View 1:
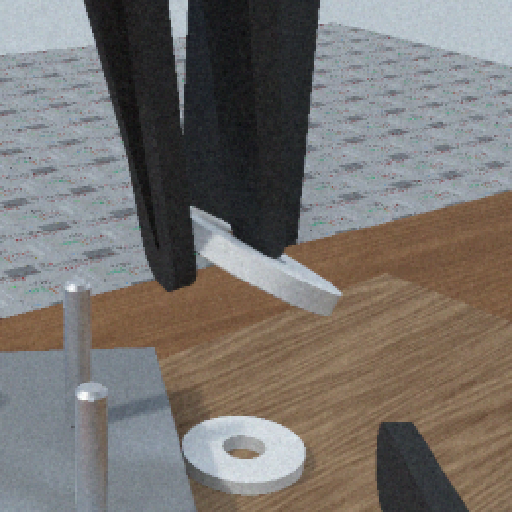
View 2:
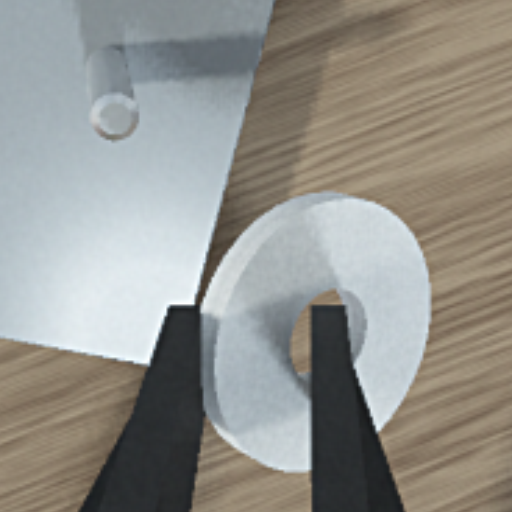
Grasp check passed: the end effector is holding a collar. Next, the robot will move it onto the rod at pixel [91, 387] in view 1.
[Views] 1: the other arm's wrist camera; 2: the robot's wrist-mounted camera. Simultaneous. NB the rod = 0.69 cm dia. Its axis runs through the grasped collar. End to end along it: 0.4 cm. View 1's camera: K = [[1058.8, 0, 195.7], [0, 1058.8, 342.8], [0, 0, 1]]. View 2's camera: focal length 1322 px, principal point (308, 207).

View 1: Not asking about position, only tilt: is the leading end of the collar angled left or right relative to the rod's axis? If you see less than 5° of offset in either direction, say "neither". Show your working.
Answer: Leading end at (245, 269)
10 mm back along its center line: (272, 220)
If it were straight, that would be at (248, 216)
The difference has a component of 24.8 px right
At about 5.65 px/mm, that's 24.8 / 5.65 = 4.4 mm
Its rear end leans asin(4.4 / 10) = 26° that way, so its leading end points left
Answer: left
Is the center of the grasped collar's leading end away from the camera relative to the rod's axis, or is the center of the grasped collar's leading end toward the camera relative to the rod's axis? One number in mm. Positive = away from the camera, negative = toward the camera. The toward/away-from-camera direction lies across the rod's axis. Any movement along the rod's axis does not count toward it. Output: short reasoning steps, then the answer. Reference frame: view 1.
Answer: View 1: leading end at (245, 269), rod at (91, 387)
View 2: leading end at (306, 326), rod at (115, 118)
Let g be the gap along the axis, d the offset away from view 1's camera, and s the offset to the right in view 1
s ≈ 28.3 mm
In view 1 it looks 21.1 mm out along the axis: 0.87 g + 0.49 d - 0.04 s = 21.1
In view 2 it looks 29.2 mm out along the axis: 0.22 g - 0.84 d + 0.49 s = 29.2
Solving: g = 31.2 mm, d = -10.1 mm
Answer: -10.1
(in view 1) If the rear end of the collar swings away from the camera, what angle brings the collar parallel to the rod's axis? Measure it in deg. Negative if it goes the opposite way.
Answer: -14
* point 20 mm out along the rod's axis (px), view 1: (91, 296)
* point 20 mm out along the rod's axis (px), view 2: (120, 154)
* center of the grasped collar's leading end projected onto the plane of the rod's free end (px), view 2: (270, 249)
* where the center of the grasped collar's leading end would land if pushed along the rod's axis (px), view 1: (234, 417)
